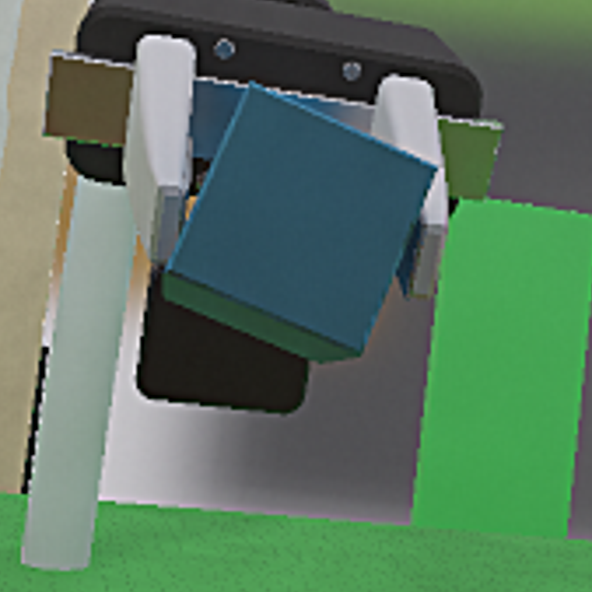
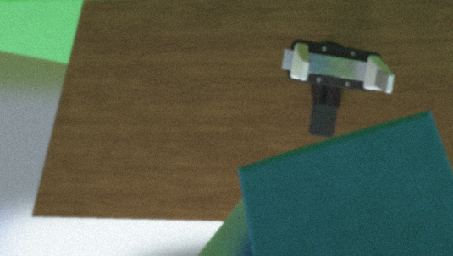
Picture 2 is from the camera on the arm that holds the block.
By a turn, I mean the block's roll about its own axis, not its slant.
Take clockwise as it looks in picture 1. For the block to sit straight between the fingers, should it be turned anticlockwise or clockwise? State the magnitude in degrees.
anticlockwise, 16°
